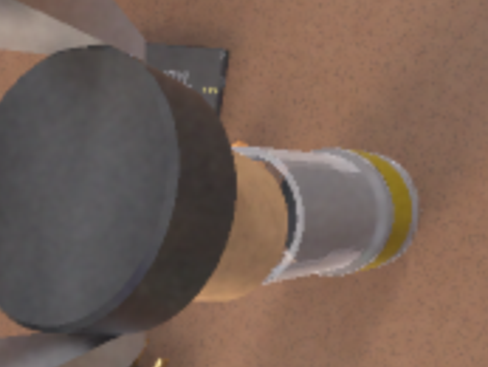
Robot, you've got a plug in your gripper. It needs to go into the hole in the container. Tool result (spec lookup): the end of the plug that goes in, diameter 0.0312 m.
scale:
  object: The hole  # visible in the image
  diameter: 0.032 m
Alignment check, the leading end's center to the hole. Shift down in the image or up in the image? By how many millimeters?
Up, 2.1 mm

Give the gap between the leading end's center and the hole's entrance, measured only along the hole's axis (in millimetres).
32.8 mm

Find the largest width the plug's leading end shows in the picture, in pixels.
147 px

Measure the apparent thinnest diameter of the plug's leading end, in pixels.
123 px

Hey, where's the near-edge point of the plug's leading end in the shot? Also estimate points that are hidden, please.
[287, 223]

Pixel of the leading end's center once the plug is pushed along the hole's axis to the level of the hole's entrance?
[296, 221]

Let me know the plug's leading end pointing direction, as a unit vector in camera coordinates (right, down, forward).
[0.58, 0.18, 0.80]

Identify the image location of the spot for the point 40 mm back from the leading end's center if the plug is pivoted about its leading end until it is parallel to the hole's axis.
[80, 236]

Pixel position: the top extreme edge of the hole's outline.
[236, 153]

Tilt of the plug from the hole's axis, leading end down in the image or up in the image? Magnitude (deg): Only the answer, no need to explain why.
Down, 10.1°

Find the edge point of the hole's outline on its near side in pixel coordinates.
[296, 212]

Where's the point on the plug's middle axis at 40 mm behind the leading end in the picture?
[85, 191]

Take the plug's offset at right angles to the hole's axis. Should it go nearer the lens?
No

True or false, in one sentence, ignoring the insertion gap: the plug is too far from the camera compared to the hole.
False, it is not too far from the camera.

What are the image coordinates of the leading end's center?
[221, 226]

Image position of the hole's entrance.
[240, 216]

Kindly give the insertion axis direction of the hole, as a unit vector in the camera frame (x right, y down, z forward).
[0.60, 0.00, 0.80]
